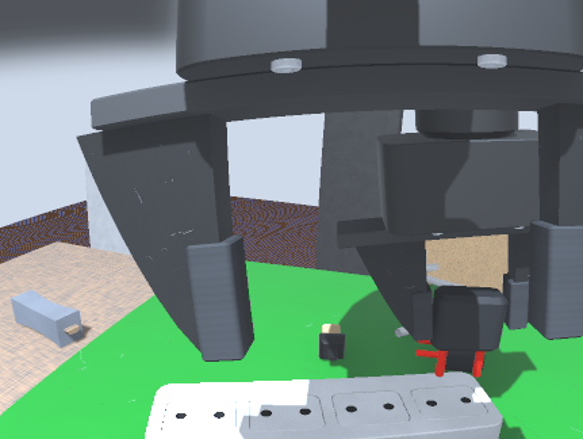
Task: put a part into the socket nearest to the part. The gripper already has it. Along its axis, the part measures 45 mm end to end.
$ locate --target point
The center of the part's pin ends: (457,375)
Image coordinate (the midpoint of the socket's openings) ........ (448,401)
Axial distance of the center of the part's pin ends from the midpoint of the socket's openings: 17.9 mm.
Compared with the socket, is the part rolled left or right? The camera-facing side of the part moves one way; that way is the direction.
Left
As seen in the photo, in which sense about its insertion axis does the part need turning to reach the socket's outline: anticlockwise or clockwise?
anticlockwise
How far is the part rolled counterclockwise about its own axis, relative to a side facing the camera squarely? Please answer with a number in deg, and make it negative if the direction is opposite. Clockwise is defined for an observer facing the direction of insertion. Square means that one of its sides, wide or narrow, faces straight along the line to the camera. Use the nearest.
18
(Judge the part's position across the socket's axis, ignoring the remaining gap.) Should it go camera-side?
No.
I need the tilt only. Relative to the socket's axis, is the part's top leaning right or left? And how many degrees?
0 deg
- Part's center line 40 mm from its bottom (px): (470,301)
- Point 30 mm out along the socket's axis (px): (457,351)
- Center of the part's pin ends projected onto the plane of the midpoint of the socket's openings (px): (452,405)
